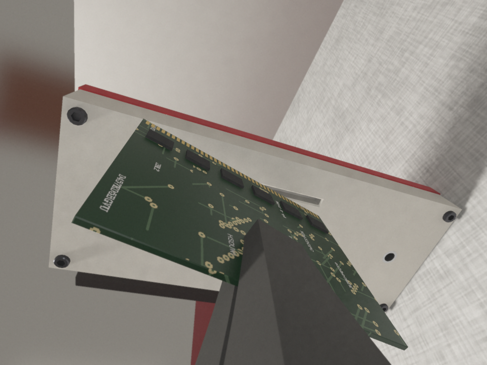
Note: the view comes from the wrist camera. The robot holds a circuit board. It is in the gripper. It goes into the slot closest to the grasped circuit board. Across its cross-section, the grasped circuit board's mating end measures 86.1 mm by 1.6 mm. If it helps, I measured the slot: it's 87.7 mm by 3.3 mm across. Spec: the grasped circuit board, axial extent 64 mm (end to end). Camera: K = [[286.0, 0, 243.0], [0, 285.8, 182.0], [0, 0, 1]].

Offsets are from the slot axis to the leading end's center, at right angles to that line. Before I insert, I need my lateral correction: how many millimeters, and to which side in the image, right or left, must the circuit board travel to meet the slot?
3.7 mm, left

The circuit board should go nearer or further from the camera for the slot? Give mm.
Further, 5.2 mm.

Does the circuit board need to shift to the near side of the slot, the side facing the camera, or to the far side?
far

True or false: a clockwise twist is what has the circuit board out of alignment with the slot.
True
